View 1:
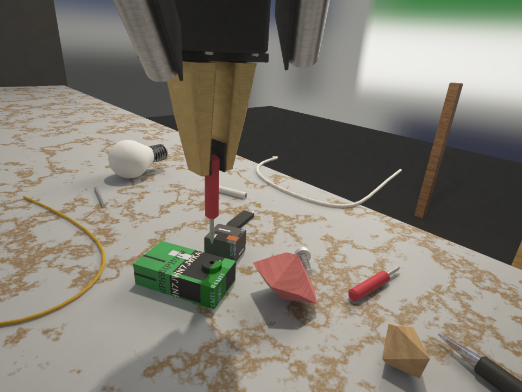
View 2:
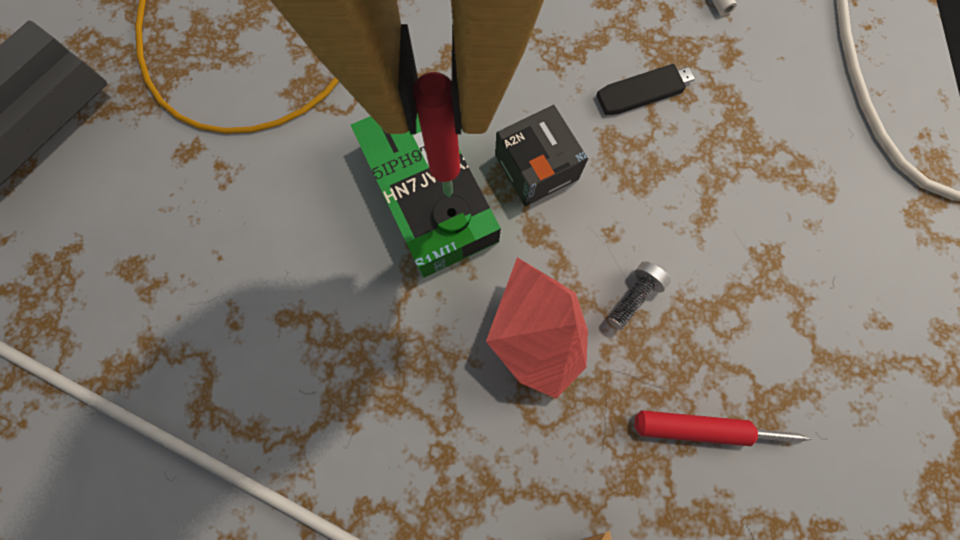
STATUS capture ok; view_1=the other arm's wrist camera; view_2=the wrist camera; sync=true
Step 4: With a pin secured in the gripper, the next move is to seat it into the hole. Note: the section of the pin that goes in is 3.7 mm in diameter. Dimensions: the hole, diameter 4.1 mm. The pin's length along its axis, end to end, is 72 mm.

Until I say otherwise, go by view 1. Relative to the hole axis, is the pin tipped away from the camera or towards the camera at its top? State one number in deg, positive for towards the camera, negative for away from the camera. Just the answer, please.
0

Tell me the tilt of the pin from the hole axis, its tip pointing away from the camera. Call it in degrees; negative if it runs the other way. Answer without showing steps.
0

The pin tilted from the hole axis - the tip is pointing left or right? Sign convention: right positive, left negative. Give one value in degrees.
0

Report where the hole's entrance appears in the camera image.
[211, 262]

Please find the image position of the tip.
[211, 243]

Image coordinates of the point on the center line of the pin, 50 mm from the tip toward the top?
[211, 185]

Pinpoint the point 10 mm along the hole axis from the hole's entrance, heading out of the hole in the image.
[211, 252]

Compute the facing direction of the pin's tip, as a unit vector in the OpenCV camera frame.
[-0.06, 0.91, 0.40]

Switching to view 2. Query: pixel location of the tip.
[449, 196]

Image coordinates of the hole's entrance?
[451, 212]

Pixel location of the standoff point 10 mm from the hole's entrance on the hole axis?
[450, 203]

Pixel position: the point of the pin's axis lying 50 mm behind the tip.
[439, 130]

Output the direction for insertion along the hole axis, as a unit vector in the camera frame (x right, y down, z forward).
[0.00, 0.24, 0.97]

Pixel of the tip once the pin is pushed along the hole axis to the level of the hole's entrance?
[451, 212]

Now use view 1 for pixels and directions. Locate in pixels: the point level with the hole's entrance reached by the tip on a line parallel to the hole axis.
[211, 262]
